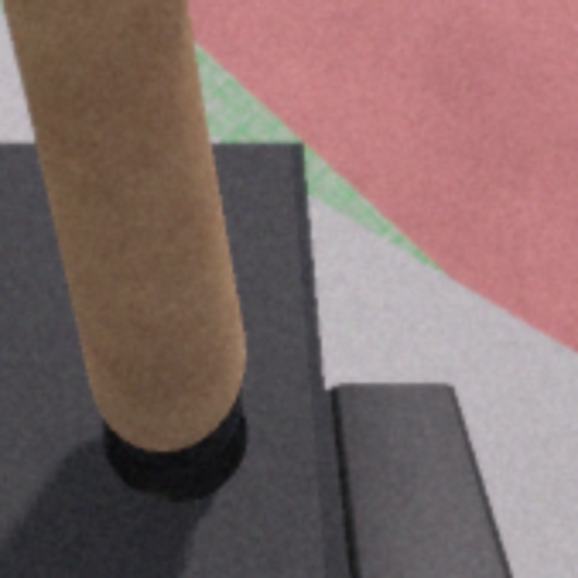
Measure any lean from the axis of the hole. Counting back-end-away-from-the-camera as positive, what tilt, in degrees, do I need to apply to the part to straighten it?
3 degrees
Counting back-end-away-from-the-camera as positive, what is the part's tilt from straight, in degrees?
-3 degrees
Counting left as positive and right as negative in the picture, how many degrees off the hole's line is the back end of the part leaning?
6°
